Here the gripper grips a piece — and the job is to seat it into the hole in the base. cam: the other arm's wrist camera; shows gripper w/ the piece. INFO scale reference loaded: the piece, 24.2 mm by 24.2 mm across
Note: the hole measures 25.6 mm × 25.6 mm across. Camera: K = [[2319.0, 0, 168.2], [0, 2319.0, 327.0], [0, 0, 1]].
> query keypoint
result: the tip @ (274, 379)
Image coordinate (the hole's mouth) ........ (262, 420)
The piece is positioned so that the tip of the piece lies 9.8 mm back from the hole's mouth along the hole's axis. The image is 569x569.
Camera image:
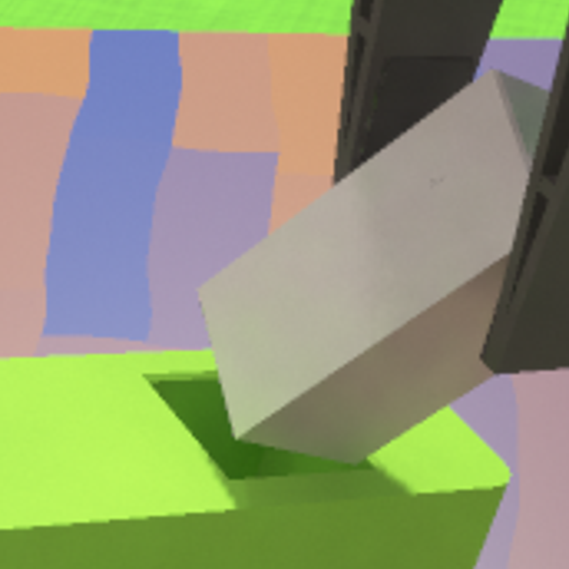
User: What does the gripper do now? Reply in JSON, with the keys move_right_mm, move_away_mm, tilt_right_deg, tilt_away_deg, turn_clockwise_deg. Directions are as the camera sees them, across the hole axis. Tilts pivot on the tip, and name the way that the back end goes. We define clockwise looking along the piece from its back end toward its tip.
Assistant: {"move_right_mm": 0.3, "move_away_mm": 5.1, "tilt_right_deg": -30, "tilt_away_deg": 13, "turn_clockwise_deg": -2}
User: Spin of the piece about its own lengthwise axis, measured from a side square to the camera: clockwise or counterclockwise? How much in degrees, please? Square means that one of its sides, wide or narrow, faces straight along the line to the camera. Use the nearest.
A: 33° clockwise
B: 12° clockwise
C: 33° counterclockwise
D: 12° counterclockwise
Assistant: A
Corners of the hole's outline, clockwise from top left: (148, 377), (291, 370), (378, 464), (231, 476)
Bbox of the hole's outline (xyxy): [148, 370, 378, 476]
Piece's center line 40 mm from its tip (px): (478, 237)
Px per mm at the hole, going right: 6.8
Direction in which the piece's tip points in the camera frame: [-0.65, 0.48, 0.59]
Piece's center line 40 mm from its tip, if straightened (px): (355, 130)
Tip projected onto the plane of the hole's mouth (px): (255, 436)
